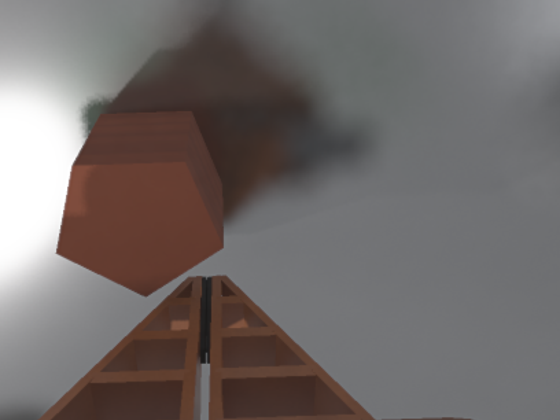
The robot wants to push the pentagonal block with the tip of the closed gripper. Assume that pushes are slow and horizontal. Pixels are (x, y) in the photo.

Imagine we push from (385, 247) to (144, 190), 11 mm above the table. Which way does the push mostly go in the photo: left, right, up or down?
left

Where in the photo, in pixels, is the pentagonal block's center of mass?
(145, 194)

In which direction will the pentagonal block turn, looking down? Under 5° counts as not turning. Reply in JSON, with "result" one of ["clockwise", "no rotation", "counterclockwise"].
{"result": "no rotation"}
